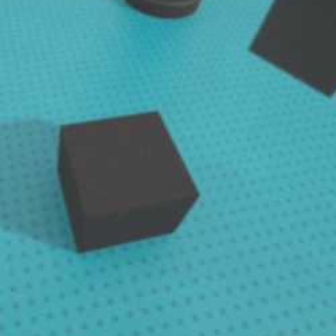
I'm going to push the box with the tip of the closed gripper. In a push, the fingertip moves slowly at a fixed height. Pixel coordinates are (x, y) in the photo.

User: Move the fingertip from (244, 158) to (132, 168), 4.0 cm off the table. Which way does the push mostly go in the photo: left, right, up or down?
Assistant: left

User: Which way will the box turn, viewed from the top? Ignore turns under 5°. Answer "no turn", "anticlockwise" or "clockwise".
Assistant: no turn
